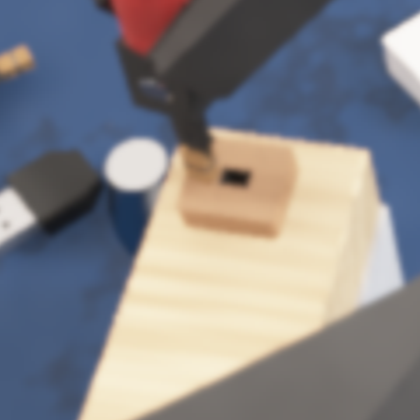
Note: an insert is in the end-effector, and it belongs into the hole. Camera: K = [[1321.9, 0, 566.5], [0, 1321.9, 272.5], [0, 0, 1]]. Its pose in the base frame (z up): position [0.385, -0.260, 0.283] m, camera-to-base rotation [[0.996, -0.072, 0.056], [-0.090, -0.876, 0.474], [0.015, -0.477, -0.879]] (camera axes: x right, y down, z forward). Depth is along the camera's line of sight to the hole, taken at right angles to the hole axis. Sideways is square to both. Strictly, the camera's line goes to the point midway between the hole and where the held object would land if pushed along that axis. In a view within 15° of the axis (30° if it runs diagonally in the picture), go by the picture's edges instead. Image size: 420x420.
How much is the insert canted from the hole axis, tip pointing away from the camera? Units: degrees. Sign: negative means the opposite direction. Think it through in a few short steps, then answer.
If it were straight, the insert would be seen about 35° from end-on
It's seen about 44° from end-on
Its rear end leans 44 - 35 = 9° farther from the camera, so its tip points closer to the camera
So: -9
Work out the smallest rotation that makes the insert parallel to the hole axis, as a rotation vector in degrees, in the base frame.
[9, -2, 0]
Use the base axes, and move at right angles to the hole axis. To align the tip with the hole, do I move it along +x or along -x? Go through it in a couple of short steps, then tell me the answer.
Move right ≈ 5.3 mm, along [0.94, 0.34, 0.00]
Move farther from the camera ≈ -1.5 mm, along [-0.34, 0.94, 0.00]
x: 5.3 × 0.94 + -1.5 × -0.34 = 5.5 mm
So: +x
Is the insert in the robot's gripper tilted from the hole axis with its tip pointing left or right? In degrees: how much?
Left, 5 deg
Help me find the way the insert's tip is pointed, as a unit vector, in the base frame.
[-0.04, -0.16, -0.99]
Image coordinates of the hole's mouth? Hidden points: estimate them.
(235, 177)
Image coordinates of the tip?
(203, 176)
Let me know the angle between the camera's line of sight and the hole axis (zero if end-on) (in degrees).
35 deg
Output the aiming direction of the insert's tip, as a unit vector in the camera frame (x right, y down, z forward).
[-0.04, 0.62, 0.79]
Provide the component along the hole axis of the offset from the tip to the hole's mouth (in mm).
1.6 mm
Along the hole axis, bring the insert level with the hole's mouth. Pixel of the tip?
(205, 181)
